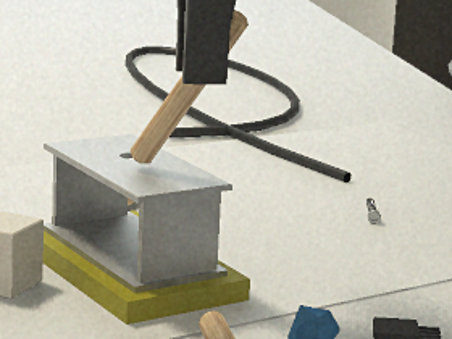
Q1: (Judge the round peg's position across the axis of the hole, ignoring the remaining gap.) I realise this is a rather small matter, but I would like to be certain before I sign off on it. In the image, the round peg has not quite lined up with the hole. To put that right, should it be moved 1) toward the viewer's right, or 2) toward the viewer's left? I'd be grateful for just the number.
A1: 2

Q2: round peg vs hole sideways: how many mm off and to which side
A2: 2 mm, right

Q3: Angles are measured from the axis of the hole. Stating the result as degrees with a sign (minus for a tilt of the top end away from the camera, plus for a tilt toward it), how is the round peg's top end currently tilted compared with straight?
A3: +18°

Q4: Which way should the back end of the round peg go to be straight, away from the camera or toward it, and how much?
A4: Away from the camera, 18 degrees.

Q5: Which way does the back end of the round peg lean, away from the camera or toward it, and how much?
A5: Toward the camera, 18 degrees.

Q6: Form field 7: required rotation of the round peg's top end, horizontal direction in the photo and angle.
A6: Left, 28°

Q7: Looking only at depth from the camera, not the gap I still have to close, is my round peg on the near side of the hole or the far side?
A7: It's on the near side.
